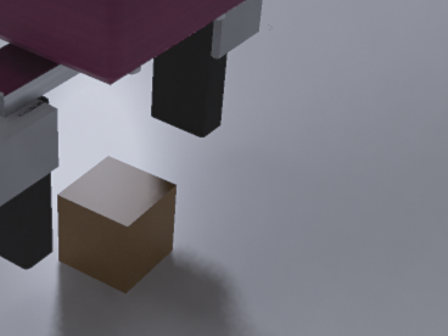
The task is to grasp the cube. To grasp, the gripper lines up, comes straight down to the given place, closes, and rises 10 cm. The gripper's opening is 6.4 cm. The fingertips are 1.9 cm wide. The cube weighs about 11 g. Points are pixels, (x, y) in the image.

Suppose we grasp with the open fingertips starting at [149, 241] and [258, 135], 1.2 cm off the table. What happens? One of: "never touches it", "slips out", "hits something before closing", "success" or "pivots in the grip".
hits something before closing
